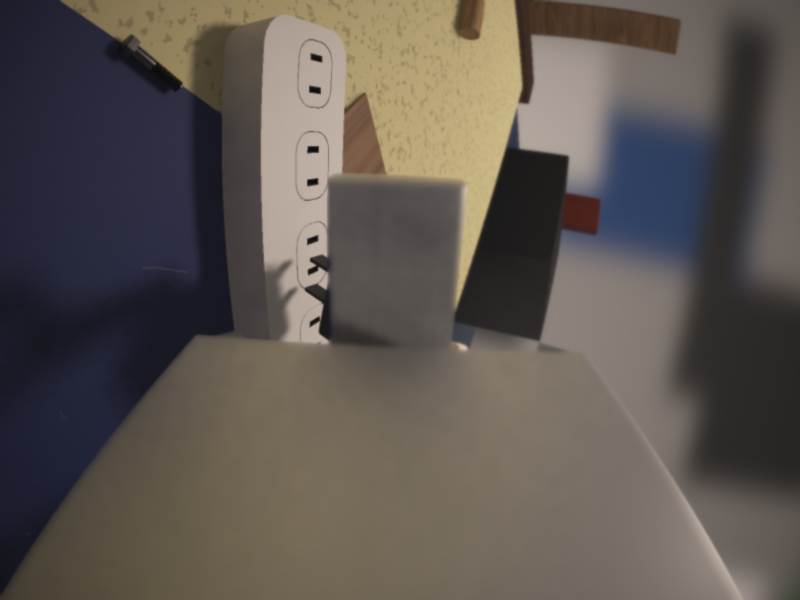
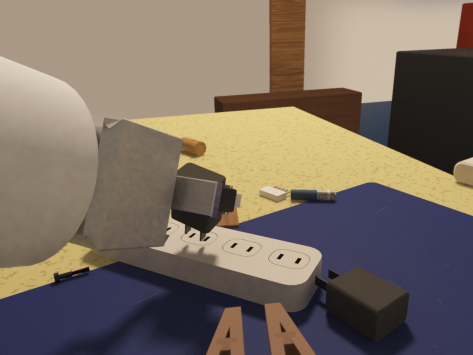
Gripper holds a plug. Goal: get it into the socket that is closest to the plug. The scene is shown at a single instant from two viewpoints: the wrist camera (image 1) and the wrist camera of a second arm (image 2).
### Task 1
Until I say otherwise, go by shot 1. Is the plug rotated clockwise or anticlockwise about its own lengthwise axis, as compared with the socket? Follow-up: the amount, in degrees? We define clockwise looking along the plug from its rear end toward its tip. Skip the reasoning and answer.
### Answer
0.5° anticlockwise
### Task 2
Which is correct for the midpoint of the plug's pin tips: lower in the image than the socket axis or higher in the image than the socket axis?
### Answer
lower
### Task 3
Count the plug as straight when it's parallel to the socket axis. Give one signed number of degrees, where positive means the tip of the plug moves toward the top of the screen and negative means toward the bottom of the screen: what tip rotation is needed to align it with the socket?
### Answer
-16.6
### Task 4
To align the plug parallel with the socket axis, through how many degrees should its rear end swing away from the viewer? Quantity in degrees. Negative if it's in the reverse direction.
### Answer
3.9
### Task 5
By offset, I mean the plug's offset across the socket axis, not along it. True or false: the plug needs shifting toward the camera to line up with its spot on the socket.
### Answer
False
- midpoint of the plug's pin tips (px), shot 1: [312, 272]
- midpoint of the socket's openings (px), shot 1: [313, 255]
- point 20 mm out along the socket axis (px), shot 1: [355, 263]
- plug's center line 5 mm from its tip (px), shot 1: [321, 278]
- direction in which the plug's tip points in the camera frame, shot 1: [-0.78, -0.47, 0.41]
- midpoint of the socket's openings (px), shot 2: [199, 237]
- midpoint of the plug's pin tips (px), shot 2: [195, 235]
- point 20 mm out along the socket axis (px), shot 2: [197, 212]
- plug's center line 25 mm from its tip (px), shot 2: [197, 208]
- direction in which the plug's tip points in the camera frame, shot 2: [-0.11, 0.81, 0.57]
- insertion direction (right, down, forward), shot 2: [0.03, 0.94, 0.34]
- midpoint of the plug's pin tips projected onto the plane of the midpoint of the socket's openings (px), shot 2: [195, 243]
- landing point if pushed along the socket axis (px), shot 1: [298, 269]
